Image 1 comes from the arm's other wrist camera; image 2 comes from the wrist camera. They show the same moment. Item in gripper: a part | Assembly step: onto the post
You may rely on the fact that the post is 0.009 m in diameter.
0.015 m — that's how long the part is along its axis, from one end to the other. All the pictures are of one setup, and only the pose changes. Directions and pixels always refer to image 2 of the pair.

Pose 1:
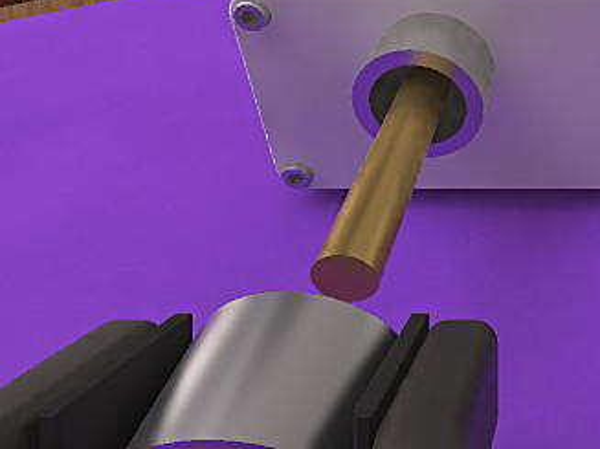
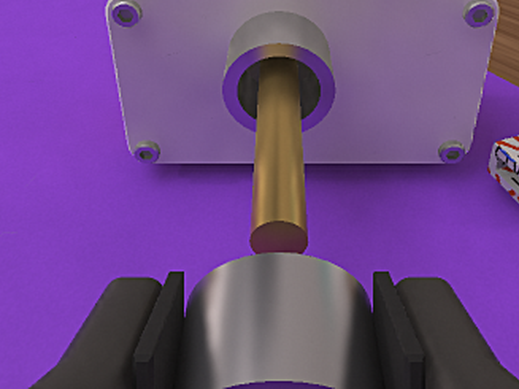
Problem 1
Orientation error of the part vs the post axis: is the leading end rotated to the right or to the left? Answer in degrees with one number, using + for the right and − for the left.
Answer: 0

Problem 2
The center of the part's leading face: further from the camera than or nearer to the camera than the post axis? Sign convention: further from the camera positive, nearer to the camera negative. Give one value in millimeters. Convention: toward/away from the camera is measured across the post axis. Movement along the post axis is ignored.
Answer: 0.0
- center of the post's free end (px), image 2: (278, 241)

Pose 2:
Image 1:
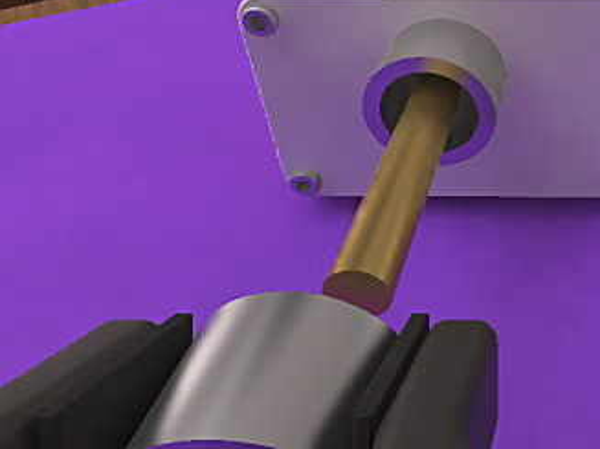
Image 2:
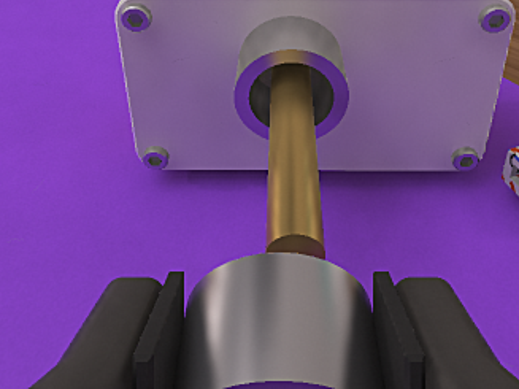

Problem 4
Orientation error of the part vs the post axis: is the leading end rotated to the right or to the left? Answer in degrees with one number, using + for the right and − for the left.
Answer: 0

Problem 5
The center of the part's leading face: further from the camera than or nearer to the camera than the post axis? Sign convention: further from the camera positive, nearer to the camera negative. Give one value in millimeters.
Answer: -0.1
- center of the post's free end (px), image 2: (295, 255)

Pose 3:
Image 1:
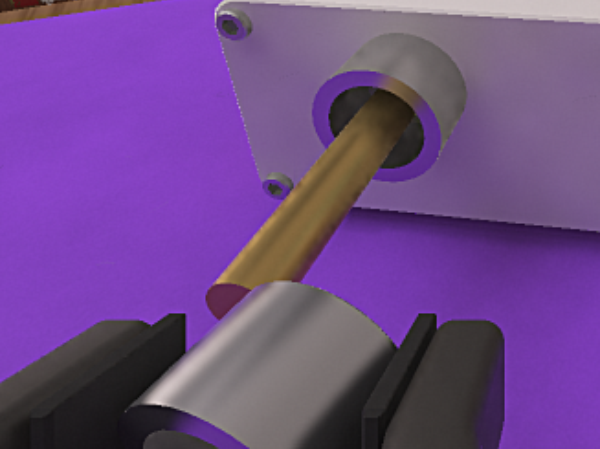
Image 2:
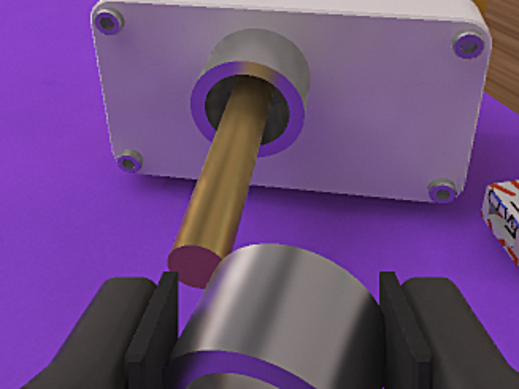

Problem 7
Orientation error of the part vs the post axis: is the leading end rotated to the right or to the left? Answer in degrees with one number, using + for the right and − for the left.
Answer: 10

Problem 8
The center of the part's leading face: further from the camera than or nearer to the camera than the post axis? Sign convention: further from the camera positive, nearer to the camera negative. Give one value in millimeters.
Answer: -2.8
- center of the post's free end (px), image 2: (196, 267)

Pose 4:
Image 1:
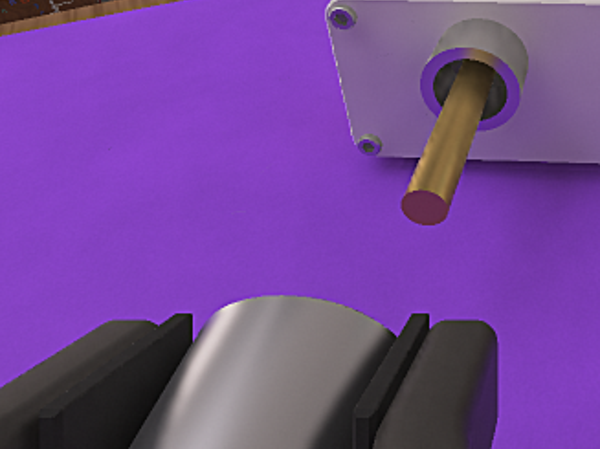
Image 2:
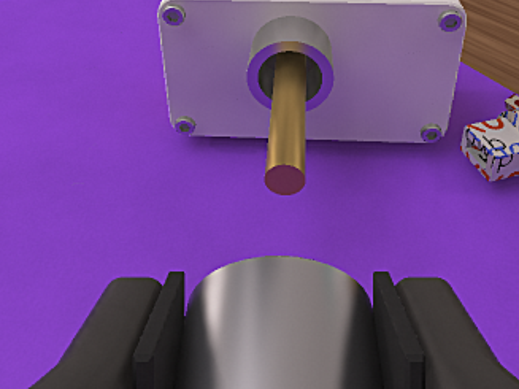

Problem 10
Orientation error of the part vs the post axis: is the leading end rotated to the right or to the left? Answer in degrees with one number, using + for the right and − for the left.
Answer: -2

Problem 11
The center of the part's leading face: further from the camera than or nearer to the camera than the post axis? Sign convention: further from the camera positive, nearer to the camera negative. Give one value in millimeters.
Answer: -17.1
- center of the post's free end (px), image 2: (284, 180)

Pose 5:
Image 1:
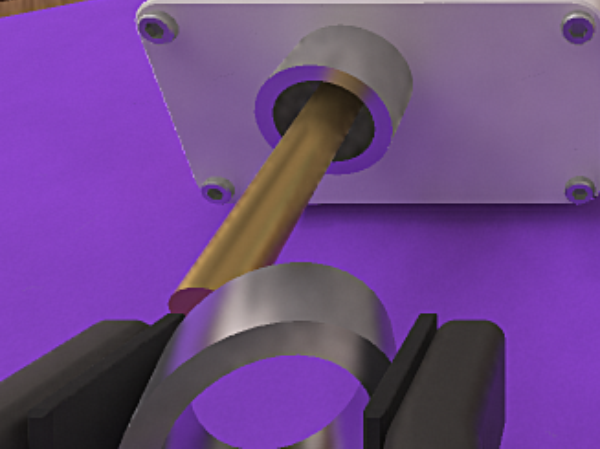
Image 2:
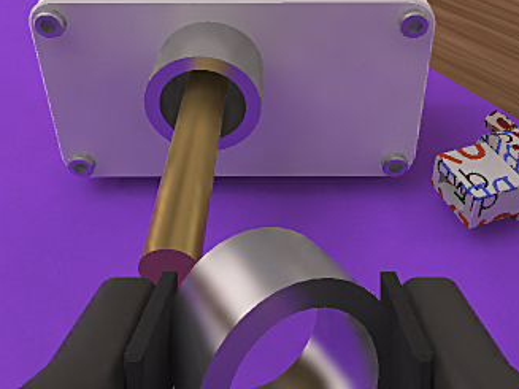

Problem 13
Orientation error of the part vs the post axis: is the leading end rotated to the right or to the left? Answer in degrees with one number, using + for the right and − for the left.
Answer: -20

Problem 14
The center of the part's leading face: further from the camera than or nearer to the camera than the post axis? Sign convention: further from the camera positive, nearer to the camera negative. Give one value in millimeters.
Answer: -1.8
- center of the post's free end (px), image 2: (168, 270)
